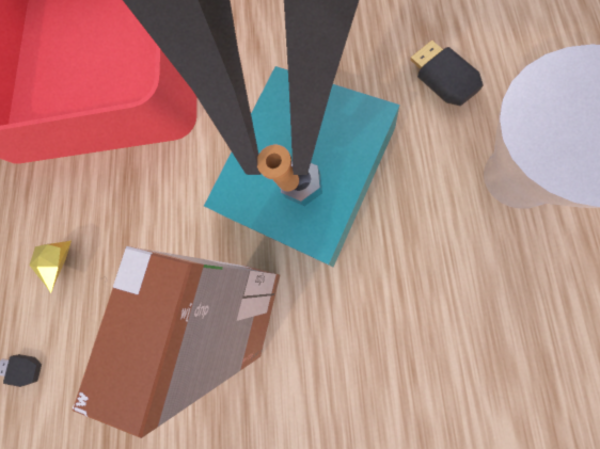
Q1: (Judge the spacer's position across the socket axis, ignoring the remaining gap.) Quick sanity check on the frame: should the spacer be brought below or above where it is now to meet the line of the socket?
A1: Above

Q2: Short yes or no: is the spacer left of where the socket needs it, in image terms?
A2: Yes
